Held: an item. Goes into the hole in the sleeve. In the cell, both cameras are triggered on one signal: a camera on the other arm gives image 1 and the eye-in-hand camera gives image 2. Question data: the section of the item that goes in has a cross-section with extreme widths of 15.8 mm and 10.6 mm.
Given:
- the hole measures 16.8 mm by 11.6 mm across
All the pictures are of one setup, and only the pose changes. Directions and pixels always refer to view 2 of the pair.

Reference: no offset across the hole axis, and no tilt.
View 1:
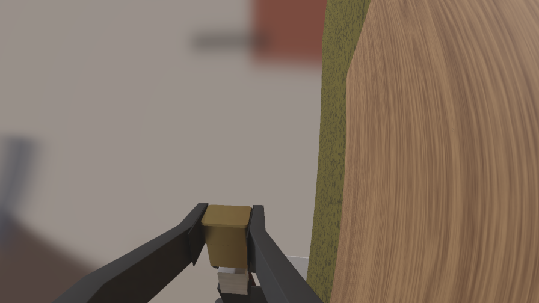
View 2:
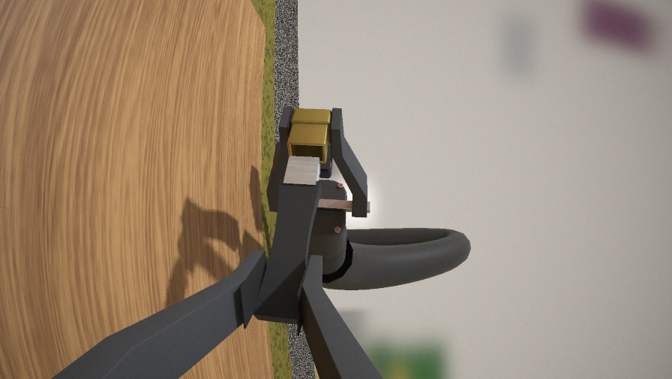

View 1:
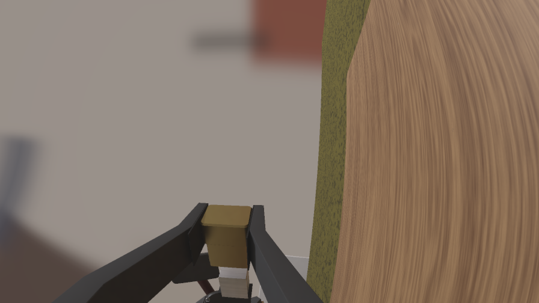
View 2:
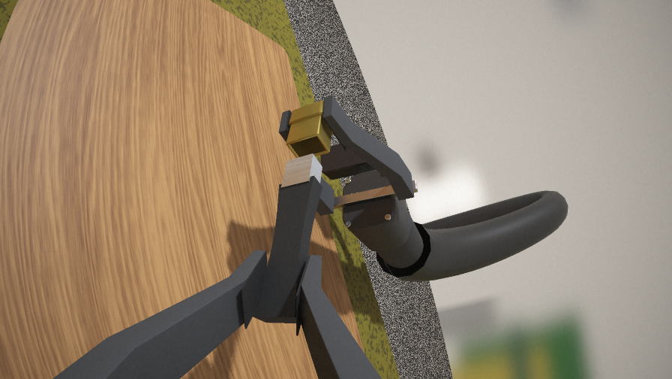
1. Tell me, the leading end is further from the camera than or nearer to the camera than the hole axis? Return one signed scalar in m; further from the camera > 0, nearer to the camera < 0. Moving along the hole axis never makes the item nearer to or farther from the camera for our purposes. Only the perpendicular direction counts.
-0.0001
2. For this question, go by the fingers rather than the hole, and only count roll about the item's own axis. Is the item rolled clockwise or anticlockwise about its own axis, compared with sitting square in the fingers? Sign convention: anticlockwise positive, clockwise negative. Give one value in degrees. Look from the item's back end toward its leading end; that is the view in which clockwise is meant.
25
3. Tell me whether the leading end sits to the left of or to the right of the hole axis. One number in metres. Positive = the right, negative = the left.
-0.0001
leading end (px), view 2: (304, 163)
